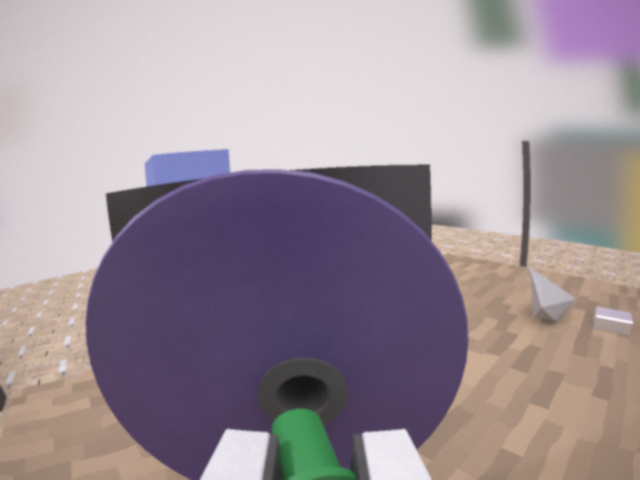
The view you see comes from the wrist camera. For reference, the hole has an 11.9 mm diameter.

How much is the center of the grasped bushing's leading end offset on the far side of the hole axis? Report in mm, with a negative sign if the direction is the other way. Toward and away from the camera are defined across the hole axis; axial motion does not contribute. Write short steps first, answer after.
Tip at x=296, y=427, hole at x=303, y=397
Gap along the axis ≈ 7.3 mm
Pushed straight in, it lands at x=296, y=406
Its miss has a component of 9.1 px to the far side
Scale that way ≈ 3.1 px/mm
Offset = 9.1 / 3.1 = 2.9 mm
Final answer: 2.9

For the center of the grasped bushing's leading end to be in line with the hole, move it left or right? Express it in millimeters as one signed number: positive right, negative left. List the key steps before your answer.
Tip at x=296, y=427, hole at x=303, y=397
Gap along the axis ≈ 7.3 mm
Pushed straight in, it lands at x=296, y=406
Its miss has a component of 7.6 px left
Scale that way ≈ 4.23 px/mm
Offset = 7.6 / 4.23 = 1.8 mm
Final answer: 1.8

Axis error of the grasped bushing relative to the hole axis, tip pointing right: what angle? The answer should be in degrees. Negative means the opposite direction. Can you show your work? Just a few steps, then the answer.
Tip at x=296, y=427
10 mm back along its center line: x=306, y=459
If it were straight, that would be at x=298, y=460
The difference has a component of 8.6 px right
At about 5.11 px/mm, that's 8.6 / 5.11 = 1.7 mm
Its tail end leans asin(1.7 / 10) = 10° that way, so its tip points left
Final answer: -10
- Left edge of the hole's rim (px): x=277, y=397
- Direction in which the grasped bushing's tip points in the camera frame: [-0.24, -0.19, 0.95]
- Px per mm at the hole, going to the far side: 3.2
